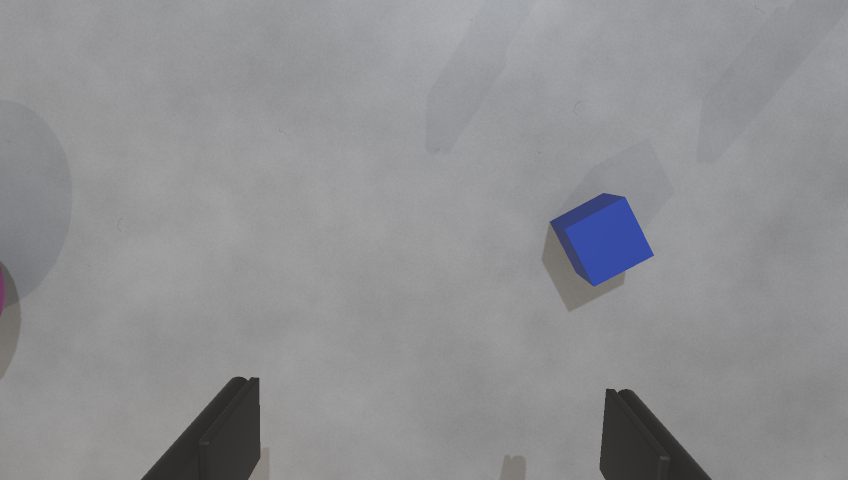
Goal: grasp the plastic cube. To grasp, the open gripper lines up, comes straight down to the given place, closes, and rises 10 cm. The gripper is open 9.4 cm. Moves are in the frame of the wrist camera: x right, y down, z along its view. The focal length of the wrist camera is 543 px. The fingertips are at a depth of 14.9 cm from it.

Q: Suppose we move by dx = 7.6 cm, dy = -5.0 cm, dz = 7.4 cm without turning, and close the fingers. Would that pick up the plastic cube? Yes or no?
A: Yes

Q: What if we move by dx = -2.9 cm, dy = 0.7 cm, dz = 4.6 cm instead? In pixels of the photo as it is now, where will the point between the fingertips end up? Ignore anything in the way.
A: (349, 400)

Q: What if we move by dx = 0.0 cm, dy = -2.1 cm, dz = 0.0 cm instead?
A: (431, 348)
